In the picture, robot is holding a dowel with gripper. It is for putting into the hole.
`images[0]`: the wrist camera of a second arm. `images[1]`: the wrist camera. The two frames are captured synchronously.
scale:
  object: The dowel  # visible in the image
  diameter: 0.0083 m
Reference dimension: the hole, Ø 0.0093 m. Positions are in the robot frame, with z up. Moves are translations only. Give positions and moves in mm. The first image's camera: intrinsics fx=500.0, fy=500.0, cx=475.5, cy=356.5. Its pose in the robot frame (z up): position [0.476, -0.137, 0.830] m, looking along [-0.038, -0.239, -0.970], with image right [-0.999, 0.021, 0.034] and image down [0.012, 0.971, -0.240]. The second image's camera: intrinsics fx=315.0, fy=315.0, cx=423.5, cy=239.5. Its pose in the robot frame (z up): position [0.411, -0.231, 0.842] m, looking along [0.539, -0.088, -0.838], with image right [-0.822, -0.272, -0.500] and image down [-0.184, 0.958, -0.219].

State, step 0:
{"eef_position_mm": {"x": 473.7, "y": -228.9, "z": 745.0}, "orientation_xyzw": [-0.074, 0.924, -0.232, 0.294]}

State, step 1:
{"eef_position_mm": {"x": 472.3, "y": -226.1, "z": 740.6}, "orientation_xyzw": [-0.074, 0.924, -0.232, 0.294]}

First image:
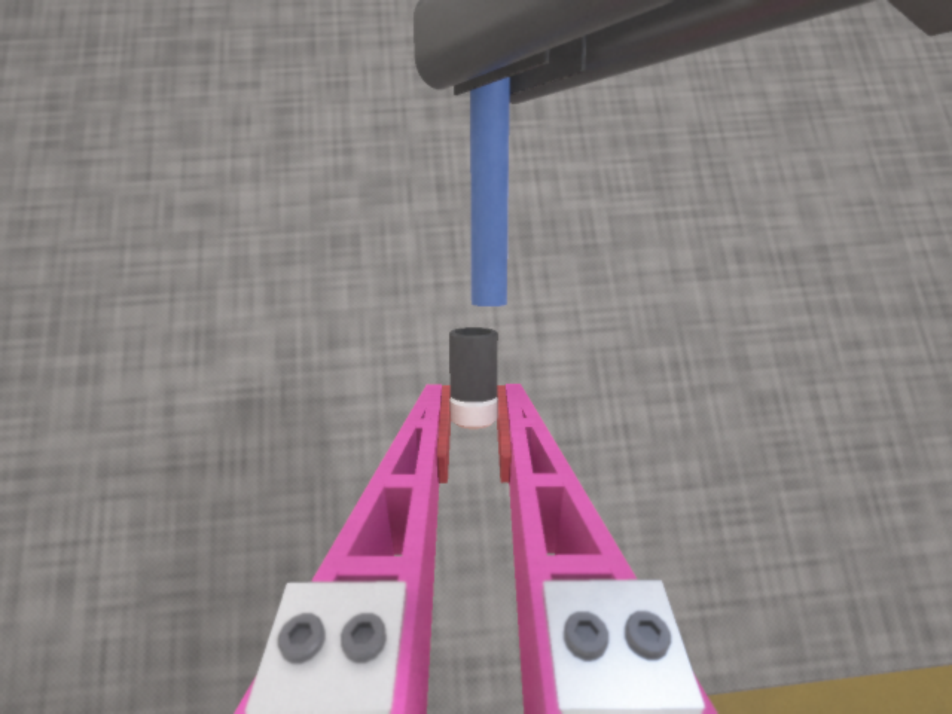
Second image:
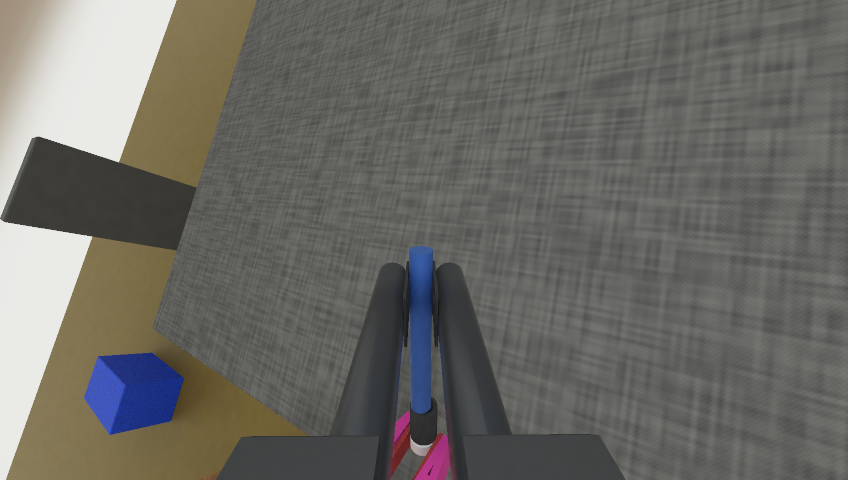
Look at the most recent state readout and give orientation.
[-0.074, 0.924, -0.232, 0.294]
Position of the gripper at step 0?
{"x": 473.7, "y": -228.9, "z": 745.0}
